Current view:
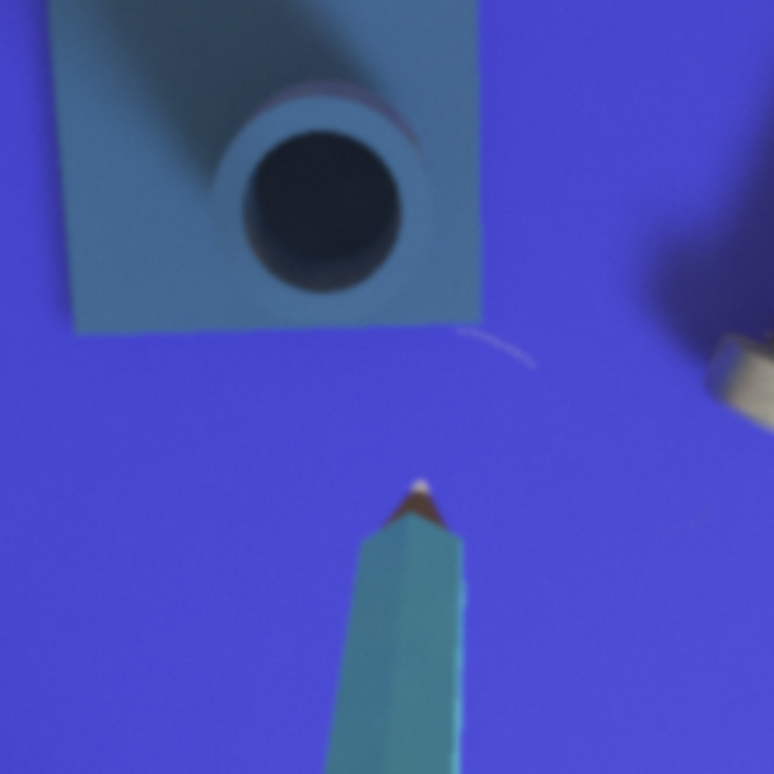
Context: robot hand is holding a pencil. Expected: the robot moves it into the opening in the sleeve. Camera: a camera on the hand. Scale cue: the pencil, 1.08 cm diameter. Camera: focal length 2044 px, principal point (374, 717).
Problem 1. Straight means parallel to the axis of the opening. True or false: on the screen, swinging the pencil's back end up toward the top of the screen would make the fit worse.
False

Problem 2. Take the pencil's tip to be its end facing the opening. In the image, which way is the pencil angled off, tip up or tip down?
Tip up

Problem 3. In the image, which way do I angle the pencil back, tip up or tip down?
Tip down

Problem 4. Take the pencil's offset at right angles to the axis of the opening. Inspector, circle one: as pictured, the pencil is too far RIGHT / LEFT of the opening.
Right

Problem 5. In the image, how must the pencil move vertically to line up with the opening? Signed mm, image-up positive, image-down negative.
+25.0 mm

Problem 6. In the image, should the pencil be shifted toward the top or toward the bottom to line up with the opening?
Toward the top

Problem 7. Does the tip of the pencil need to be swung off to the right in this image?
No.

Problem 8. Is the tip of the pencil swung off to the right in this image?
Yes.

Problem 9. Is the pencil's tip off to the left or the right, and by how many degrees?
The right, 3°
